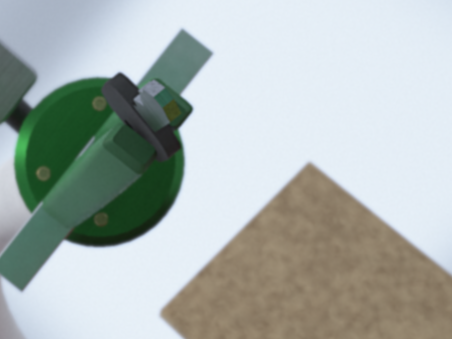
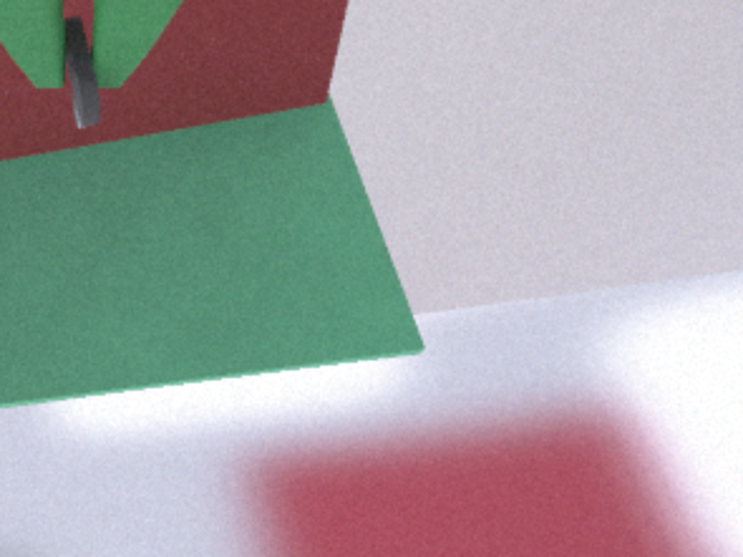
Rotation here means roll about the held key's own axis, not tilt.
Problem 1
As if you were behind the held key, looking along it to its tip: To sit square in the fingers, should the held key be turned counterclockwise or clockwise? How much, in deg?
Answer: clockwise, 12.5°
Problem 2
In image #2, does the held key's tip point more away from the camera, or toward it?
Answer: away
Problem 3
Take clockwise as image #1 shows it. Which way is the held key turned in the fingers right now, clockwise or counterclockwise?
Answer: clockwise
